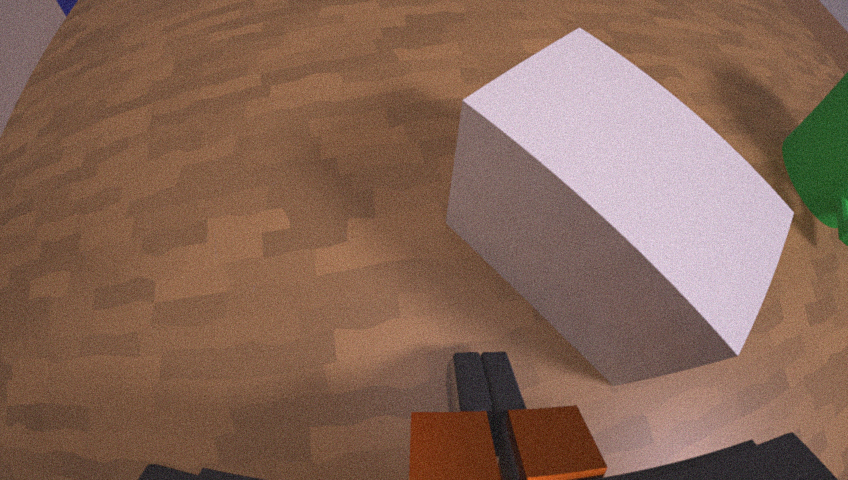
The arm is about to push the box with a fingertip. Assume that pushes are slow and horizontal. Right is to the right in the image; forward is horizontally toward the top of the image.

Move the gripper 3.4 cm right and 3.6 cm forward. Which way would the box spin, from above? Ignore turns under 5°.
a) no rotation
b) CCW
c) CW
a
